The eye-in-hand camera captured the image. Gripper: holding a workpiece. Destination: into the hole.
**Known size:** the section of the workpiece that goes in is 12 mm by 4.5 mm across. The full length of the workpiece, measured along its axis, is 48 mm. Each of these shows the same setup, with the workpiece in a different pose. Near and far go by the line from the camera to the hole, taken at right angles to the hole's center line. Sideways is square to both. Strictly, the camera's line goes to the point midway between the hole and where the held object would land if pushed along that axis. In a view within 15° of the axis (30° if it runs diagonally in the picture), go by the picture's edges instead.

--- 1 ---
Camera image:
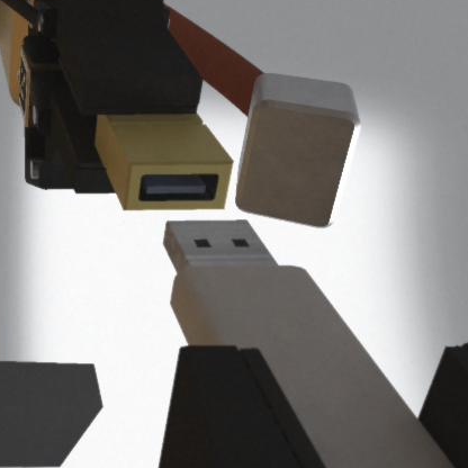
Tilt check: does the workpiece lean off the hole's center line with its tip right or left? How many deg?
0.0°
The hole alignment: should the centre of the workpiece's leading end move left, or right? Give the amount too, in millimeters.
0.0 mm
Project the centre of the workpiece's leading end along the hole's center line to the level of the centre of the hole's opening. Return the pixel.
x=178, y=187

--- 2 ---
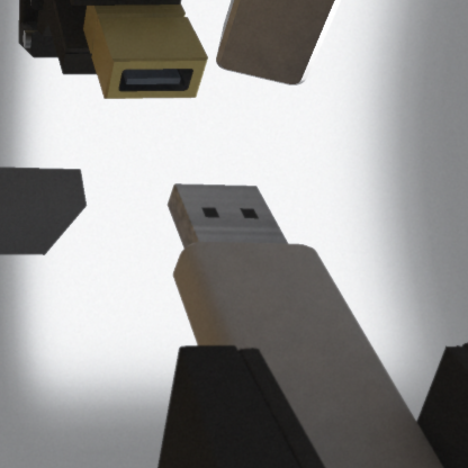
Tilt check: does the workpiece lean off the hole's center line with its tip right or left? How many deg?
Left, 2.0°
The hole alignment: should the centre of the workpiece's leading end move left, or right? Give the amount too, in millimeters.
Left, 1.3 mm
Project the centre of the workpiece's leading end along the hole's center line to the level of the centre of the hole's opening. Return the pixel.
x=158, y=67

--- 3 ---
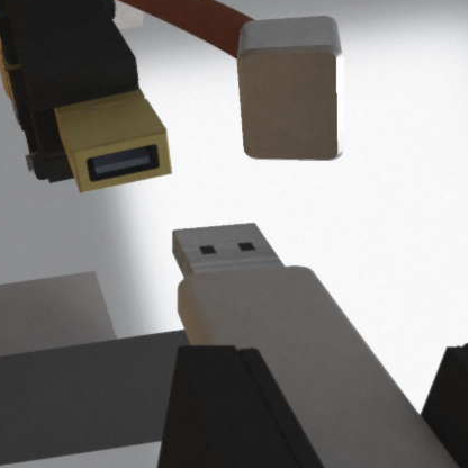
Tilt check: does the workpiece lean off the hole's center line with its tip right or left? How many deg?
Right, 1.0°
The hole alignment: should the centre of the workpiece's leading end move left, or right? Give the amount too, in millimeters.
Left, 6.9 mm
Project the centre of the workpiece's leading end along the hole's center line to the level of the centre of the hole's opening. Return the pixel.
x=166, y=160
